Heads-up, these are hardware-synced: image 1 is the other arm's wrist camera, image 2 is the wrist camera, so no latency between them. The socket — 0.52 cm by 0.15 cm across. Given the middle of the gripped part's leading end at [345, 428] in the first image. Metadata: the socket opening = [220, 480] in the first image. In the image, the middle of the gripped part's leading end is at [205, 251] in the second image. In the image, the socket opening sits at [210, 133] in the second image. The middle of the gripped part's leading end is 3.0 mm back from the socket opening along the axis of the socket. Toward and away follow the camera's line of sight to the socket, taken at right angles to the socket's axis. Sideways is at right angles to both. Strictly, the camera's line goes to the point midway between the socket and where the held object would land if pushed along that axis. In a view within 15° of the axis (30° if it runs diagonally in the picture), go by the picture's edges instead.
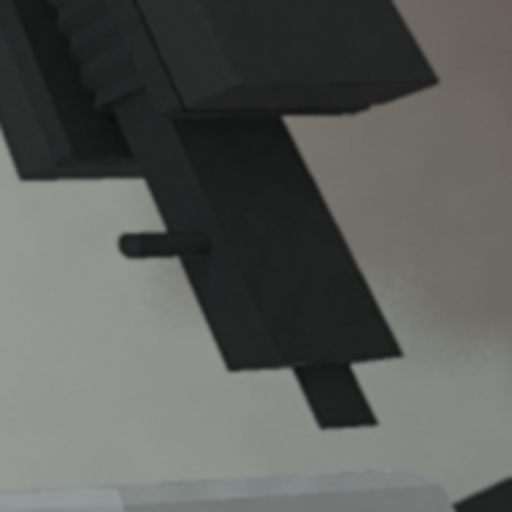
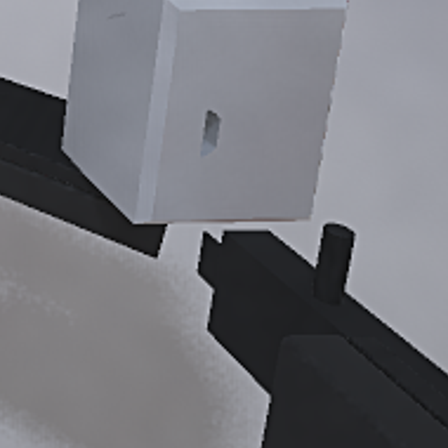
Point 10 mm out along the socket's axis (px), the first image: [164, 343]
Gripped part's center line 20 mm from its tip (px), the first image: [227, 179]
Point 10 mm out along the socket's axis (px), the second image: [282, 186]
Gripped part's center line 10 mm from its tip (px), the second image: [277, 317]
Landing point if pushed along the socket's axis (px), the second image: [186, 233]
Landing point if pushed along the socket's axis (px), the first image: [365, 471]
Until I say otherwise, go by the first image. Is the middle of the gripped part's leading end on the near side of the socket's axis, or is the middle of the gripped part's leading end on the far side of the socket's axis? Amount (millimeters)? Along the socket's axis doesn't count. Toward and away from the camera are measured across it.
Far side, 8 mm
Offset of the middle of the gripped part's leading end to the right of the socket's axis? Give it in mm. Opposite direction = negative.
+8
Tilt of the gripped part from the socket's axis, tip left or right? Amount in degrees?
0°
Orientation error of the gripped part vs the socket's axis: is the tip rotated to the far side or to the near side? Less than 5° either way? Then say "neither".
neither
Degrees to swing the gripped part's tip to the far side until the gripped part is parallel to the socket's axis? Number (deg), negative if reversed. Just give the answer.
0
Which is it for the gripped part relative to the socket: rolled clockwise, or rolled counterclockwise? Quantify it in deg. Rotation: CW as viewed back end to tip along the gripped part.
Clockwise, 1°
